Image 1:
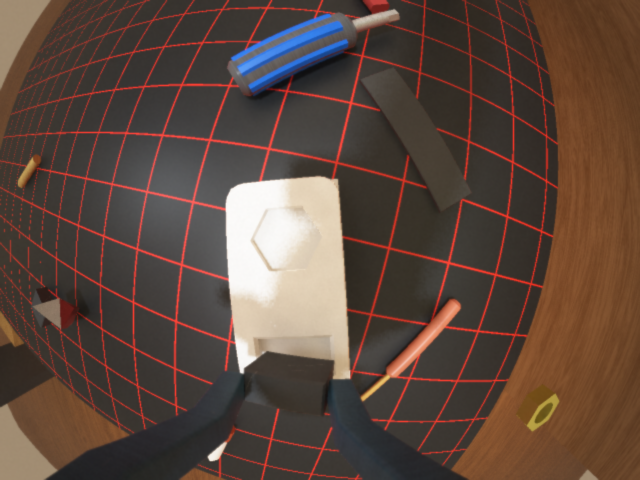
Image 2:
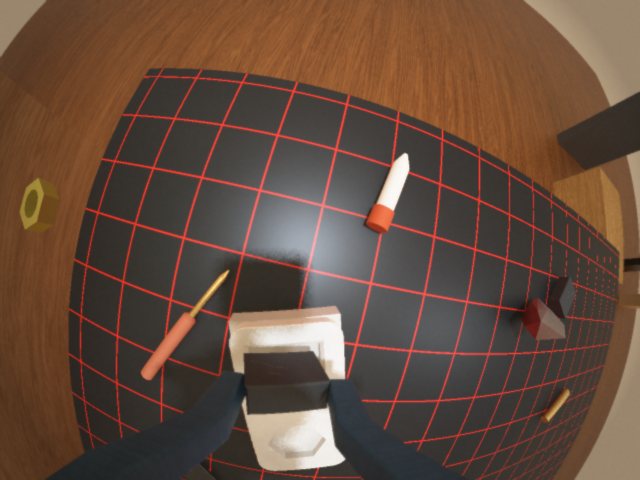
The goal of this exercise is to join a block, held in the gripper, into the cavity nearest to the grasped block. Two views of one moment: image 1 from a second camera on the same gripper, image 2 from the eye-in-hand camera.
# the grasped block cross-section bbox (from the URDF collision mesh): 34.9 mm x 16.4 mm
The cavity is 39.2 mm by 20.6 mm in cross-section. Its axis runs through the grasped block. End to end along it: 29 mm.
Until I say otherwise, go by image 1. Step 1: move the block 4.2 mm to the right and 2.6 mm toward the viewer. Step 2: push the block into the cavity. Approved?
Not yet. That move goes the wrong way. Tilt the block's rear end 9.3° to the right, pivoting on its leading end. Turn it 7.0° anticlockwise, as seen from its rear end. Move the block 4.2 mm to the left and 2.6 mm toward the viewer. Then guide it straight in.
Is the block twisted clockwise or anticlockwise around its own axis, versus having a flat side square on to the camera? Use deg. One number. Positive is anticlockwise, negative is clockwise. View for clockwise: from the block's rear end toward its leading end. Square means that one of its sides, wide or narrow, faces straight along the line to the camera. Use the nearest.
28.7
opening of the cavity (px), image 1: (294, 357)
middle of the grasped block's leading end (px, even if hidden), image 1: (299, 370)
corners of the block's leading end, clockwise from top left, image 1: (269, 352), (332, 361), (330, 386), (268, 376)
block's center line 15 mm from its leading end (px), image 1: (291, 381)
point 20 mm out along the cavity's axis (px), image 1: (289, 373)
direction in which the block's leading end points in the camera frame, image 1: [0.17, 0.13, 0.98]
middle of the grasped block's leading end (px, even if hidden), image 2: (278, 365)
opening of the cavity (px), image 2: (285, 363)
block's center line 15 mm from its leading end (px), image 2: (283, 381)
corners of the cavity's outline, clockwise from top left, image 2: (247, 349), (320, 343), (322, 375), (252, 380)
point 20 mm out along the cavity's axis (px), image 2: (286, 383)
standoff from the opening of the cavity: 8.1 mm
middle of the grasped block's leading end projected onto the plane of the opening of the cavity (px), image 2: (278, 358)
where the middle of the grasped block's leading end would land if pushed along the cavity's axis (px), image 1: (301, 363)
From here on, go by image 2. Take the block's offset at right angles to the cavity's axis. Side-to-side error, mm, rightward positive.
-3.6 mm
